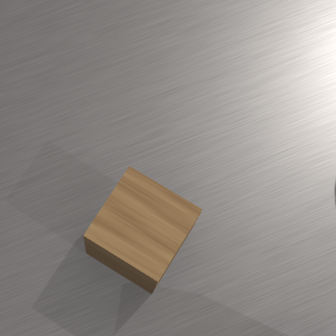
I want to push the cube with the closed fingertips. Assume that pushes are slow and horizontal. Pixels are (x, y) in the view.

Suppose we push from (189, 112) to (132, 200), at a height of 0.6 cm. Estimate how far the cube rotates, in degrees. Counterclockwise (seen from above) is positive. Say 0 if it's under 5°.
26
